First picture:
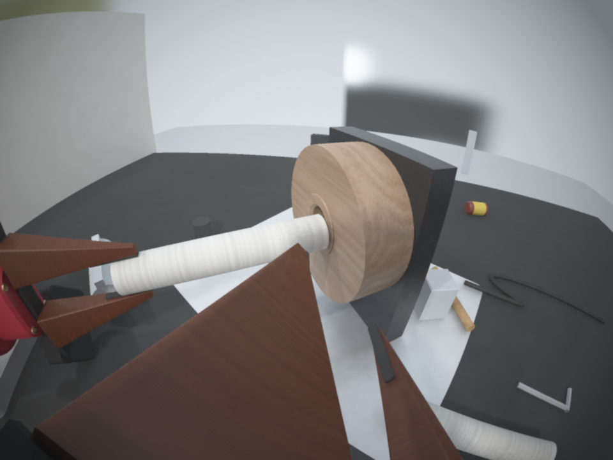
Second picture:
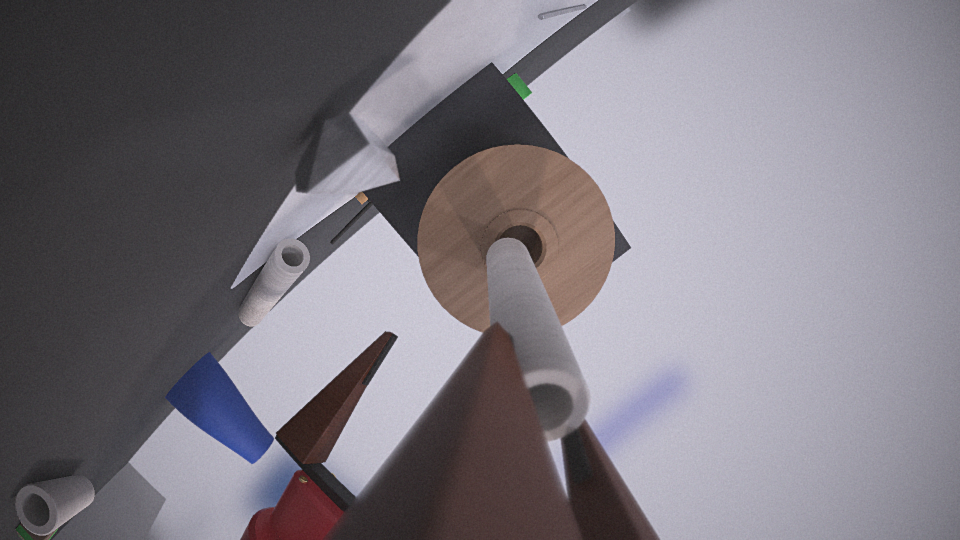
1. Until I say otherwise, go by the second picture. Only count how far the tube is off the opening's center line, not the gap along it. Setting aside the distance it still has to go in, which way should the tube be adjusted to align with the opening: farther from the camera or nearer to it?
Nearer
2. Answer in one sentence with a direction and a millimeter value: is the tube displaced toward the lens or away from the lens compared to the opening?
It is displaced 2.6 mm away from the lens.
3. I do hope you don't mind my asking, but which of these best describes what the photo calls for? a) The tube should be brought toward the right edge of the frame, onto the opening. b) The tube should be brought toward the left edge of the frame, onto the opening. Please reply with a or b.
a
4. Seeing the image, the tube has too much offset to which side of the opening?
The left
